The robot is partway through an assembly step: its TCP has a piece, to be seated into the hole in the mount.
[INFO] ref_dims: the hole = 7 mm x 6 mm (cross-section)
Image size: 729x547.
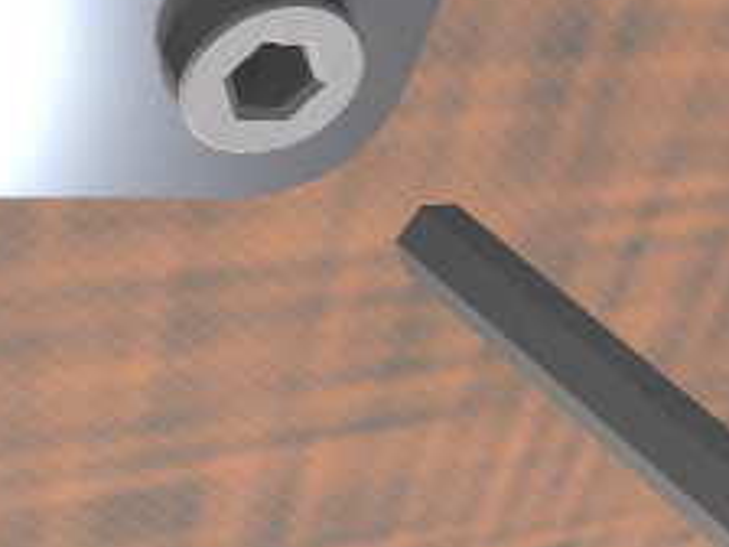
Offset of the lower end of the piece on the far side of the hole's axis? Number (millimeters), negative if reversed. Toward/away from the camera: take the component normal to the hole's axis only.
3.1
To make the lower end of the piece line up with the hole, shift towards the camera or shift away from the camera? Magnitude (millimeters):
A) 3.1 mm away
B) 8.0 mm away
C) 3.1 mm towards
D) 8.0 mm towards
C
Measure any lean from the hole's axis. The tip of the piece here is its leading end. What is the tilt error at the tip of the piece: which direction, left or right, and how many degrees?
Left, 13°
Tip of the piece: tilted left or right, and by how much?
Left by 13°
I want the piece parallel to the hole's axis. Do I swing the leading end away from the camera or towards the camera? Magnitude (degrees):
towards, 8 degrees
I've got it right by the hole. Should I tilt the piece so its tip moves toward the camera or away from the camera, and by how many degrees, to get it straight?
Tip toward the camera, 8°
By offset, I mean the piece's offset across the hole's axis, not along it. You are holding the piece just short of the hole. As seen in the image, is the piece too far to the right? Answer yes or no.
Yes
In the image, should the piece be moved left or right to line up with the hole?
Left
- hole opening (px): (276, 81)
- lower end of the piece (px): (427, 235)
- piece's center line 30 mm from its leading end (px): (684, 454)
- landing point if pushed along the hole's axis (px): (335, 81)
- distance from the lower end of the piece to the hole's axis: 5.0 mm
